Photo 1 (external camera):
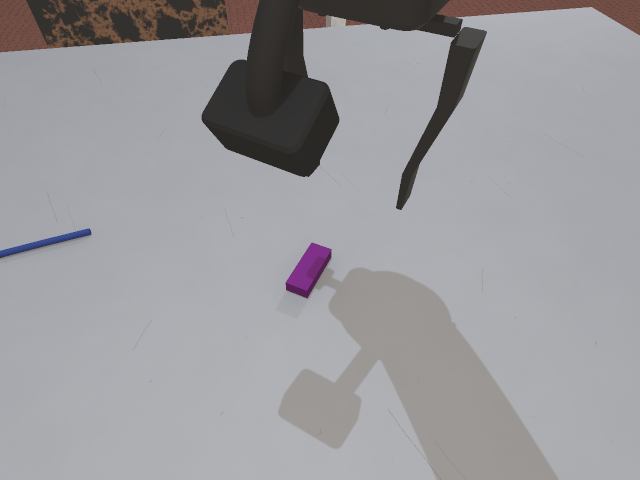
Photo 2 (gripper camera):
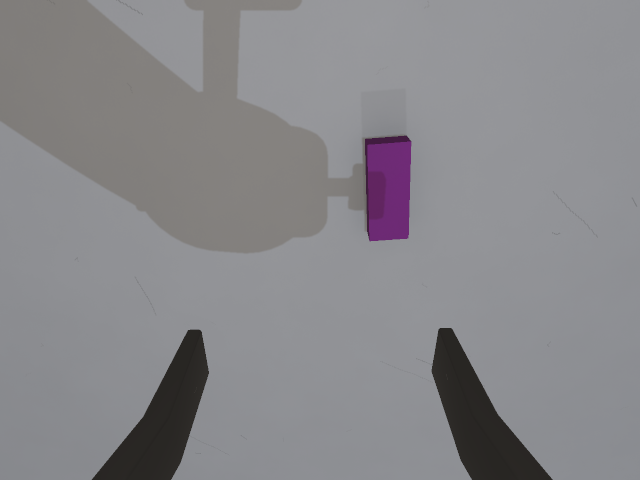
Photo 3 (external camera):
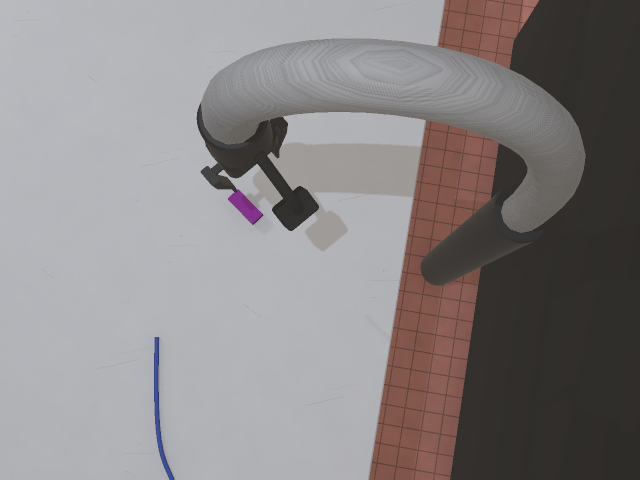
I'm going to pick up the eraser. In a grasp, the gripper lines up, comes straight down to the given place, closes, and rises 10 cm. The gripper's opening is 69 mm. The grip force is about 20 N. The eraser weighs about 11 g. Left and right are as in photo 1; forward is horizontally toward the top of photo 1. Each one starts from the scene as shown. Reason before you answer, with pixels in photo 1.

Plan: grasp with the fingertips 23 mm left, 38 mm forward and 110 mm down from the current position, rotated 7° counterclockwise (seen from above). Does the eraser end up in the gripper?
Open fingertips: (290, 236) and (356, 256)
Their height above the table: 6 mm
Way in: clear.
The fingers overlap it by 5 mm from their tips.
Width at the pads: 21 mm
Once gripped, the pads press on it head-on.
Weight: about 11 g
Center of mass: (309, 269), 25 mm horizontally from the middle of where it's gripped
The pads can hold that.
Answer: Yes.

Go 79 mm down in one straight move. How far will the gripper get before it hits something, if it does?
Path of the gripper's tip: (355, 185) to (350, 255)
Height above the table: 116 mm to 37 mm
Nothing is in the way.
Answer: All the way

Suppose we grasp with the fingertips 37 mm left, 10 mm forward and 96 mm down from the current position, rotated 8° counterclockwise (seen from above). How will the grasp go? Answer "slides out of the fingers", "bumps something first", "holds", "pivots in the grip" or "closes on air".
Open fingertips: (273, 248) and (344, 269)
Their height above the table: 21 mm
Way in: clear.
Between the pads: nothing. They close 9 mm short of it.
Answer: closes on air

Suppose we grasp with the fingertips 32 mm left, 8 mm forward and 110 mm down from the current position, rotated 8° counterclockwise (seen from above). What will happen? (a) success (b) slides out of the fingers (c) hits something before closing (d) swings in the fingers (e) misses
Open fingertips: (280, 259) and (349, 280)
Their height above the table: 7 mm
Way in: clear.
The fingers overlap it by 5 mm from their tips.
Width at the pads: 21 mm
Once gripped, the pads press on it head-on.
Weight: about 11 g
Center of mass: (309, 269), 0 mm horizontally from the middle of where it's gripped
The pads can hold that.
Answer: a

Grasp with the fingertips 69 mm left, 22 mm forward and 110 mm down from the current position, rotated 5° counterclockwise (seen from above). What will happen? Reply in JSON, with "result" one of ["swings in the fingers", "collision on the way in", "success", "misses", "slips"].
Open fingertips: (243, 248) and (307, 270)
Their height above the table: 6 mm
Way in: a finger hits the eraser at (304, 274).
Answer: {"result": "collision on the way in"}

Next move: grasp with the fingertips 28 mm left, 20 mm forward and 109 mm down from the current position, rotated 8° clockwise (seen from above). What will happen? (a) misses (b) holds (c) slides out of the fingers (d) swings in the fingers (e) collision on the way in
Open fingertips: (289, 243) and (347, 277)
Their height above the table: 7 mm
Way in: clear.
The fingers overlap it by 5 mm from their tips.
Width at the pads: 23 mm
Once gripped, the pads press on it head-on.
Weight: about 11 g
Center of mass: (309, 269), 13 mm horizontally from the middle of where it's gripped
The pads can hold that.
Answer: b
